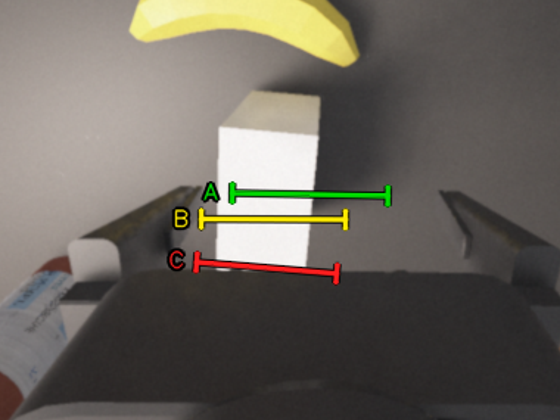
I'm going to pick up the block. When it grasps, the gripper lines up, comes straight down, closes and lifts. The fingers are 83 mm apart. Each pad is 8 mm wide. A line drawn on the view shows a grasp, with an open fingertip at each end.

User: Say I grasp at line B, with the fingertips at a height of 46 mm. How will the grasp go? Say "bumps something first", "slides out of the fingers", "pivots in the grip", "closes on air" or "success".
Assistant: success
